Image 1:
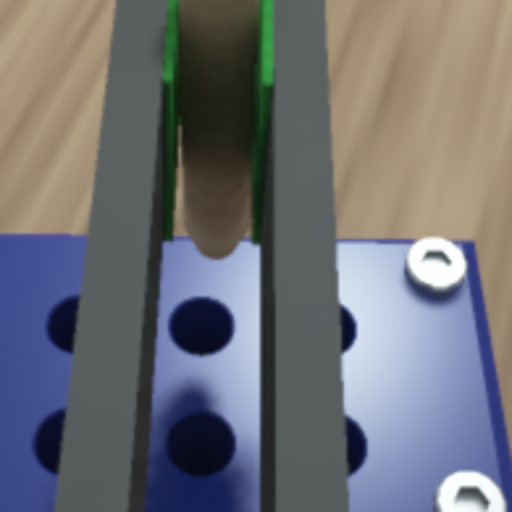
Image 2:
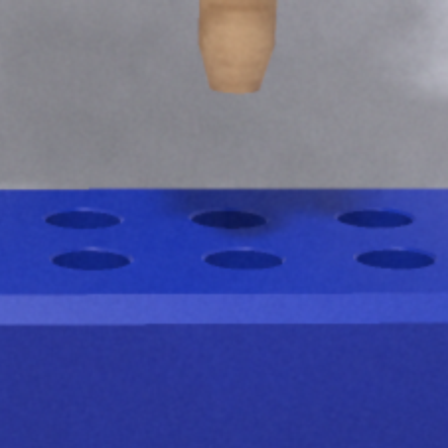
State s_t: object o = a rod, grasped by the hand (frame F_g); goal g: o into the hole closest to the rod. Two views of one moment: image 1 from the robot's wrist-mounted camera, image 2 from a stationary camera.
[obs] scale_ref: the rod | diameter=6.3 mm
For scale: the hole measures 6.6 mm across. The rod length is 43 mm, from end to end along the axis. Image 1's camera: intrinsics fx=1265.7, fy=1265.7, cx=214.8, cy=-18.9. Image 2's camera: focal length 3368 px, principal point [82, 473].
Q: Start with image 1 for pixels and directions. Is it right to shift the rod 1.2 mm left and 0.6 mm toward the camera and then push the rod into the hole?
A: Not yet. Swing the rod's upper end 2° away from the camera, pivoting on its tip. Then make that move, and slide it straight in.
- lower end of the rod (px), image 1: [216, 241]
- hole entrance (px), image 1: [201, 325]
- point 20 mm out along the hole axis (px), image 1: [204, 212]
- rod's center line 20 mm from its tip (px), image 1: [217, 115]
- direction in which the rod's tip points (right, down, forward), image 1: [0.00, 0.69, 0.72]
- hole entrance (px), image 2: [243, 258]
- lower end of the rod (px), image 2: [234, 88]
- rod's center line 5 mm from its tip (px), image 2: [237, 28]
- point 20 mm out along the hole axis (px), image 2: [250, 23]
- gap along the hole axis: 14.6 mm
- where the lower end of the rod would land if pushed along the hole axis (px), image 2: [229, 259]
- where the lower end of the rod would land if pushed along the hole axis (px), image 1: [213, 321]
